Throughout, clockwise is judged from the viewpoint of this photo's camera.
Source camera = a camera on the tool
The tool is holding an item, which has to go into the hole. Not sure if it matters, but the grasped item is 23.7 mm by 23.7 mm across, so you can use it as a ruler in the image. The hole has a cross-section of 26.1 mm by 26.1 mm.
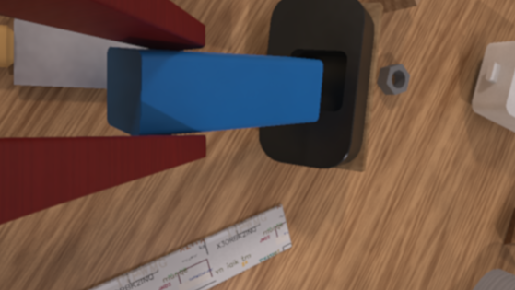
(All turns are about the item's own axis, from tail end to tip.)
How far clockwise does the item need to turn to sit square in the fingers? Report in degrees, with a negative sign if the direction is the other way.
-12
